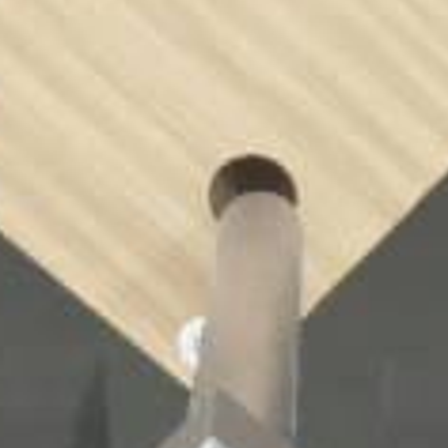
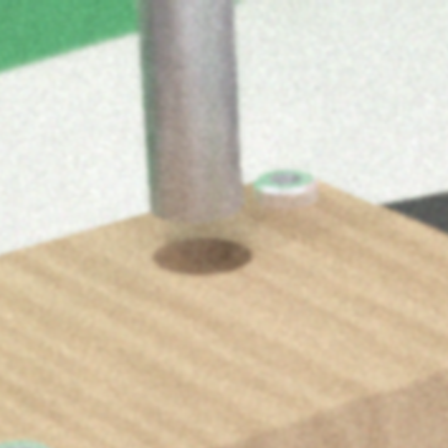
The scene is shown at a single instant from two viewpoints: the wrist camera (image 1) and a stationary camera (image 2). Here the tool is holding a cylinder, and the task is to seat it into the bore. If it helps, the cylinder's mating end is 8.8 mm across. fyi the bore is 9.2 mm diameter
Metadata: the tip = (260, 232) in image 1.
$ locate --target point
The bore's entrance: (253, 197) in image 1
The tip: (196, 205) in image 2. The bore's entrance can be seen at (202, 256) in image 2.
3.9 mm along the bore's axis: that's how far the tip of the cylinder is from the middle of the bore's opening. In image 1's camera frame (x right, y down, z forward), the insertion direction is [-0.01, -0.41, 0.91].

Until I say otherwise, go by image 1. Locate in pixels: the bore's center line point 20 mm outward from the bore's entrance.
(239, 261)
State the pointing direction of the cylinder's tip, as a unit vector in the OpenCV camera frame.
[-0.04, -0.40, 0.92]
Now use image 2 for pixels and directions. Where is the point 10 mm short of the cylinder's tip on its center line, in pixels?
(190, 99)
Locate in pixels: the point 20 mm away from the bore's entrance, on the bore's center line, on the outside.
(197, 41)
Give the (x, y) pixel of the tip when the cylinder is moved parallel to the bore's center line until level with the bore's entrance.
(197, 245)
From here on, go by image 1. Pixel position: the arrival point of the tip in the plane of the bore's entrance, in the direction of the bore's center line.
(263, 220)
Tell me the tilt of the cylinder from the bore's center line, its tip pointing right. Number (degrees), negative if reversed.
-2
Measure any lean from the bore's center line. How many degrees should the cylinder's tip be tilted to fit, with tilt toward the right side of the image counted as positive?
2°
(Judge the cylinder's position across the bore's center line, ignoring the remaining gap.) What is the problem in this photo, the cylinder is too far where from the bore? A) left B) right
B
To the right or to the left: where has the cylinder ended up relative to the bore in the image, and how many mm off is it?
To the right, 1.5 mm
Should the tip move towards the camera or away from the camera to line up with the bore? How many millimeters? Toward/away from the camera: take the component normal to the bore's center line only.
2.2 mm towards
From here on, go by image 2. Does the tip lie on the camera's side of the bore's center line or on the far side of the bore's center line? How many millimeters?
2.6 mm to the far side
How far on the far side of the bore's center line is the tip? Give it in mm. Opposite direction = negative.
2.6
